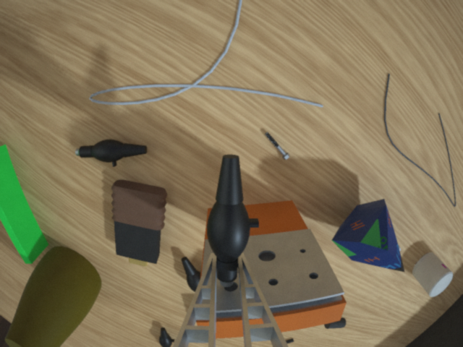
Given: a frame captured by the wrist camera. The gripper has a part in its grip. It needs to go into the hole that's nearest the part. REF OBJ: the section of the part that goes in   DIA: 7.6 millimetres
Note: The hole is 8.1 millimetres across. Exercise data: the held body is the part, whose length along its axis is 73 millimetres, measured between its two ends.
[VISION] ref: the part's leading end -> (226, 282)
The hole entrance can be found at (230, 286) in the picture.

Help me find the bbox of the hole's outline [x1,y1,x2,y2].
[223, 281, 237, 291]
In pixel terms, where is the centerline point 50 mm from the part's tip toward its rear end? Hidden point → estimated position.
(229, 204)
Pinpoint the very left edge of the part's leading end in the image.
(219, 282)
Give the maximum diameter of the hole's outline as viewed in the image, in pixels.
14 px
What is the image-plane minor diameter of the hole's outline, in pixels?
10 px
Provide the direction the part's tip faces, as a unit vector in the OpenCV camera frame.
[-0.03, 0.95, 0.31]
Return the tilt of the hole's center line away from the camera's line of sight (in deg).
43 deg
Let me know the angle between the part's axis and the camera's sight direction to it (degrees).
46 deg
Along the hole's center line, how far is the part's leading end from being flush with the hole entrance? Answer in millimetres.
2.5 mm
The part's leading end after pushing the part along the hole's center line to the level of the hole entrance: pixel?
(227, 285)
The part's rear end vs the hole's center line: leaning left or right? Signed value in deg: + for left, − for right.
-7
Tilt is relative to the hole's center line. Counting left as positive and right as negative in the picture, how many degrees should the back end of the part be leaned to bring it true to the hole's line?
7°
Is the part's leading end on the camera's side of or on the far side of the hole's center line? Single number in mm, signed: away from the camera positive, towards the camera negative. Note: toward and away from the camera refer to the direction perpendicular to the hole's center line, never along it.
+1.1
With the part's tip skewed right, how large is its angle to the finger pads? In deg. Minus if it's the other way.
-3
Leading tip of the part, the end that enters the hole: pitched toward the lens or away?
Toward the lens
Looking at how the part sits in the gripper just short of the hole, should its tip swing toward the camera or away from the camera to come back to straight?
Its tip should swing 2° away from the camera.
